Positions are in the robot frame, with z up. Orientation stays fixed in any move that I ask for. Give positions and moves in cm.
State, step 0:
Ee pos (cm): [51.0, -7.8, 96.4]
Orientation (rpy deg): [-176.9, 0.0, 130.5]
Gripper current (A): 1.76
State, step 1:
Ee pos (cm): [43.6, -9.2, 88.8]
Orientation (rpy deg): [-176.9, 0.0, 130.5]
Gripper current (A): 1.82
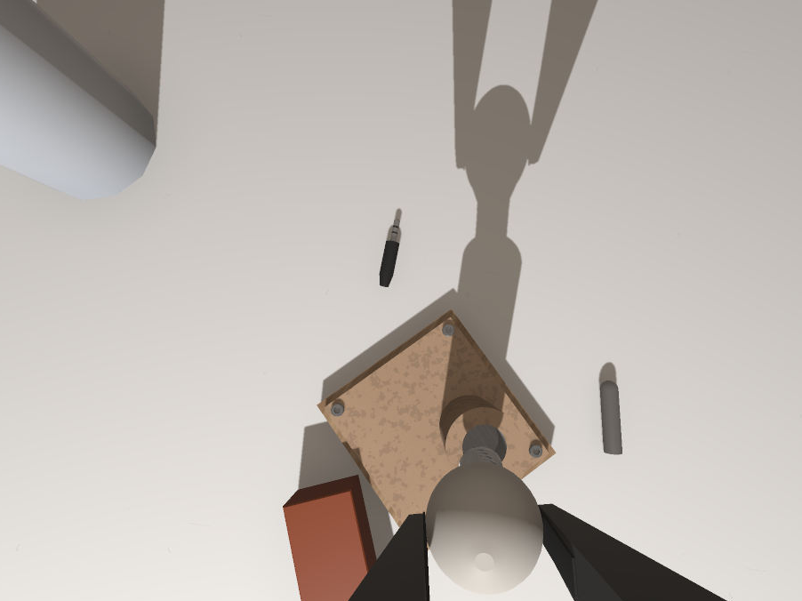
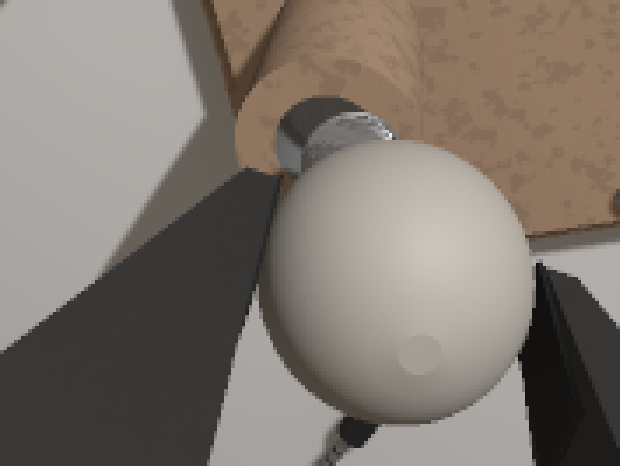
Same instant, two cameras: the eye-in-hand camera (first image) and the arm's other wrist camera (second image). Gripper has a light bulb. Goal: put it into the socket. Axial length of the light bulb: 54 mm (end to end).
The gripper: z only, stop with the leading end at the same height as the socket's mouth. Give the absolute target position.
[43.6, -9.2, 87.7]
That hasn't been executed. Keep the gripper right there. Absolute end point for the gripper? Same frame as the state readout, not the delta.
[43.6, -9.2, 88.8]
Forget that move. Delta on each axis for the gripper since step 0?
[-7.4, -1.4, -7.6]
